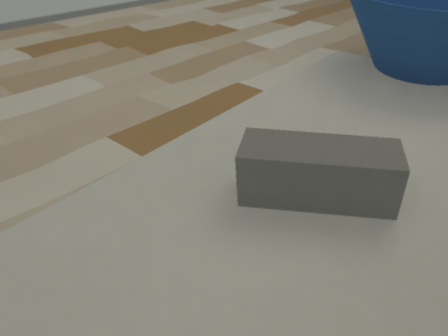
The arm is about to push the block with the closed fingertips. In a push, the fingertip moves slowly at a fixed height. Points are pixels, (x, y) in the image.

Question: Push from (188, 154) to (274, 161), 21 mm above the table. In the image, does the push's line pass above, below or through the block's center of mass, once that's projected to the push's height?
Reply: Through it

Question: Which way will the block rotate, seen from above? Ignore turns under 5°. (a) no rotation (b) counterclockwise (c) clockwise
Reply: a
